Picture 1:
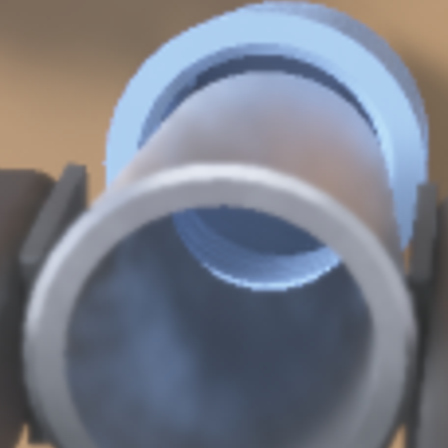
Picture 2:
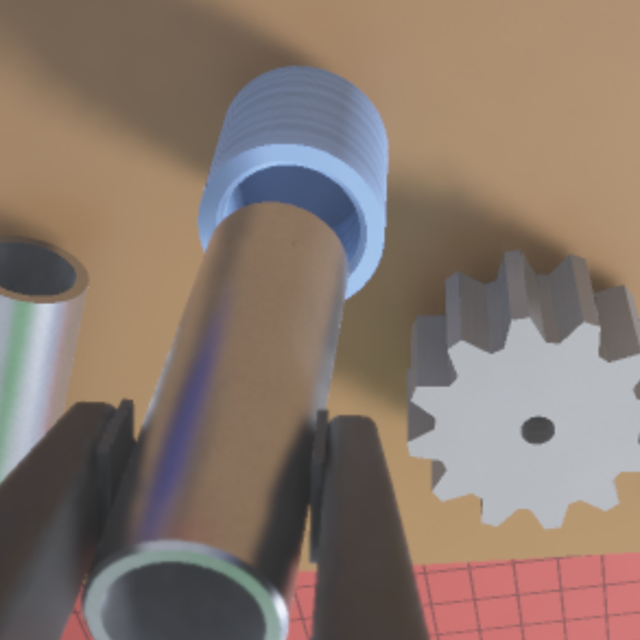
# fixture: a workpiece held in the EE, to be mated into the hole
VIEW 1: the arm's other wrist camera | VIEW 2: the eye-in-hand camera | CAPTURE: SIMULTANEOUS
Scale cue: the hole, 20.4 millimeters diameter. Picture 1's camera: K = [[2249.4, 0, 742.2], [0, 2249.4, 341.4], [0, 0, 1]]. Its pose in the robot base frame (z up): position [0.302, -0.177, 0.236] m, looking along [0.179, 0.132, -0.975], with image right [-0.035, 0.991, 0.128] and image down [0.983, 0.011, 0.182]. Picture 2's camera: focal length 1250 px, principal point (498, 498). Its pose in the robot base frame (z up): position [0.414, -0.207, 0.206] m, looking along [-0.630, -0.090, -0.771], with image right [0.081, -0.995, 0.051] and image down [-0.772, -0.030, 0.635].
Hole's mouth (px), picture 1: (266, 171)
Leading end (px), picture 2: (277, 267)
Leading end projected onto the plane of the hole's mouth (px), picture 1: (278, 177)
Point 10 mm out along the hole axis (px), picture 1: (257, 184)
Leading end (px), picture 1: (268, 193)
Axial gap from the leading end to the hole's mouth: 12.0 mm
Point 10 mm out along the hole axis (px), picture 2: (286, 264)
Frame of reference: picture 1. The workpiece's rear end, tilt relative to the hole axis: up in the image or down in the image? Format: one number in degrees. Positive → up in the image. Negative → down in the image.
0
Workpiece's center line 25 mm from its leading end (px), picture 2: (252, 364)
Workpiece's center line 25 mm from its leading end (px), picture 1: (256, 235)
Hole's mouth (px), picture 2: (291, 231)
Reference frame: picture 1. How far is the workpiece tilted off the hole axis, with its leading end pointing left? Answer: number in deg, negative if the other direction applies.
2
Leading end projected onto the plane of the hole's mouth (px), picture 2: (284, 227)
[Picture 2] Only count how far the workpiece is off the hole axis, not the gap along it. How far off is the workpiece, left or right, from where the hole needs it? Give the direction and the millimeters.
1.1 mm left
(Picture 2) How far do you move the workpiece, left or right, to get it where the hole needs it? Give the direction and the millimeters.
1.1 mm right
